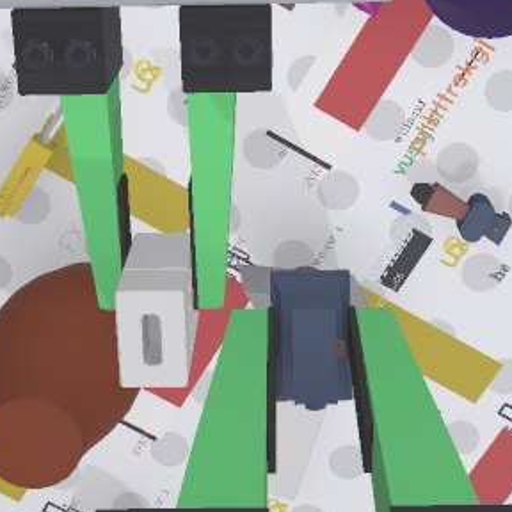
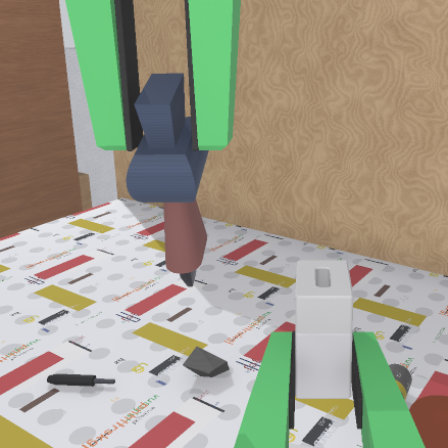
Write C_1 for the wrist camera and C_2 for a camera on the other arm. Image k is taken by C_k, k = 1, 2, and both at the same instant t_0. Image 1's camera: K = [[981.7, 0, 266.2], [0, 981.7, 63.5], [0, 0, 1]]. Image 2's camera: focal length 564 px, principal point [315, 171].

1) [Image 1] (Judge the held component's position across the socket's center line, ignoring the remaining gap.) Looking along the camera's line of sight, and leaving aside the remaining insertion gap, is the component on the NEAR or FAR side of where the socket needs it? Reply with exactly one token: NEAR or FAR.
NEAR

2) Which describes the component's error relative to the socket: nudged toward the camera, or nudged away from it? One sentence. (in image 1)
It's nudged toward the camera.

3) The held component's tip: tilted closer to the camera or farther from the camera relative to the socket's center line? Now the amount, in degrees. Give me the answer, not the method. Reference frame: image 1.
Farther, 19°

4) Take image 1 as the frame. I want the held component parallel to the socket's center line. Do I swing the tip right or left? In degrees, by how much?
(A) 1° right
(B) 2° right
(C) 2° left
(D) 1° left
C

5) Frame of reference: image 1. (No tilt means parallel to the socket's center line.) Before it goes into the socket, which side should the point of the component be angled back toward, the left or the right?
It should be angled back toward the left.

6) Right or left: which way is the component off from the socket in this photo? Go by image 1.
It's off to the right.

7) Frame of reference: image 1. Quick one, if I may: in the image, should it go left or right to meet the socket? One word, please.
left
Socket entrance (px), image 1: [151, 340]
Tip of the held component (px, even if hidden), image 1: [304, 299]
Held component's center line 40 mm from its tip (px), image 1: [313, 346]
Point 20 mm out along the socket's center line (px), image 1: [136, 401]
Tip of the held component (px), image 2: [191, 278]
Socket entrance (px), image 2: [323, 276]
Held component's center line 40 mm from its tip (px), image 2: [165, 119]
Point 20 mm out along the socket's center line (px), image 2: [324, 198]
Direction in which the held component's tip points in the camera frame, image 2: [0.00, 0.84, 0.55]
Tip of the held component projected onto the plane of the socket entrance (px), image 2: [192, 297]
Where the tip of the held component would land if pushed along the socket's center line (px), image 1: [304, 287]

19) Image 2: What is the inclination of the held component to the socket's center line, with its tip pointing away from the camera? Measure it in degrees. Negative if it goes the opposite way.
19

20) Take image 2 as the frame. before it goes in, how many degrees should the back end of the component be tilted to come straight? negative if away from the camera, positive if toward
-19°
